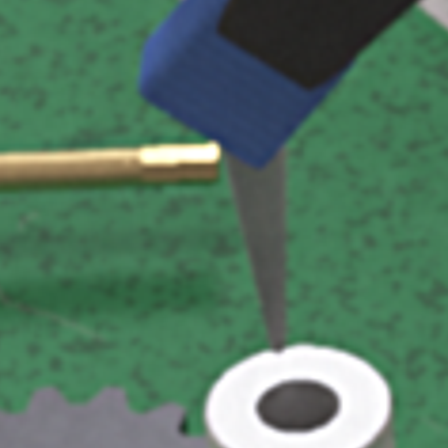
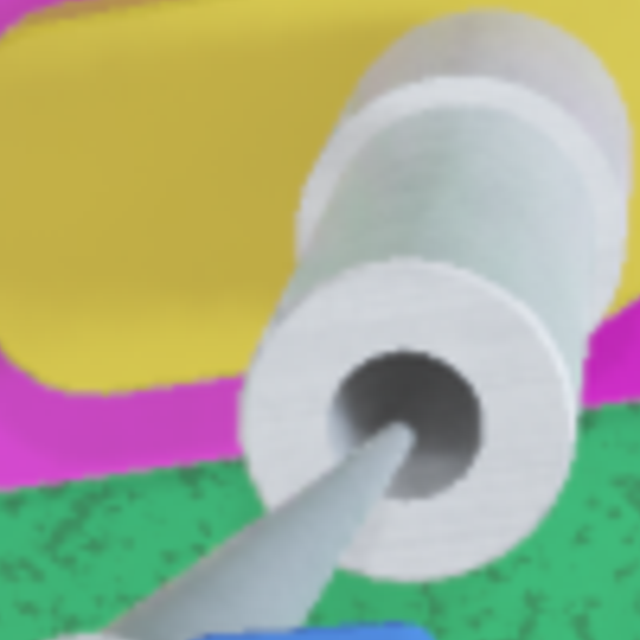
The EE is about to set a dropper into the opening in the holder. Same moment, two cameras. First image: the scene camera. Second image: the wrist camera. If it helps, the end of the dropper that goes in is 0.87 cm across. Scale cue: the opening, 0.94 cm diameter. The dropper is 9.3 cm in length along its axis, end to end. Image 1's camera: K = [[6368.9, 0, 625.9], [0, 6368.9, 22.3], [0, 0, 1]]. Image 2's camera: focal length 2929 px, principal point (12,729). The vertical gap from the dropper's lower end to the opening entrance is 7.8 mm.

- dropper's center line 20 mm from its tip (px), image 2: (290,552)
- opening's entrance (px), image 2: (405,426)
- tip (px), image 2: (398,438)
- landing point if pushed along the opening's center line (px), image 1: (282,403)
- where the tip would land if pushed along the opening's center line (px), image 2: (409,398)
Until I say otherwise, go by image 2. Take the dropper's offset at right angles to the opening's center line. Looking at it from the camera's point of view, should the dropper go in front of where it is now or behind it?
behind
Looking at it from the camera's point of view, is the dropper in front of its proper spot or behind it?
front
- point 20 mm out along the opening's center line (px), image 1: (287,262)
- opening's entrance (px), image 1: (298,406)
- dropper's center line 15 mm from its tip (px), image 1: (267,259)
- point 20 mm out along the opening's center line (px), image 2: (373,536)
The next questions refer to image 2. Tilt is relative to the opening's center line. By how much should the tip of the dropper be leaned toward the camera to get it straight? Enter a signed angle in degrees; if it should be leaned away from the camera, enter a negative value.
-3.1°
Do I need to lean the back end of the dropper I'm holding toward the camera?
Yes.
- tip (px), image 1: (278,348)
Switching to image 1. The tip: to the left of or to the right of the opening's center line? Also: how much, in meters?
0.0016 m left
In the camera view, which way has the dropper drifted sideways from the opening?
To the left
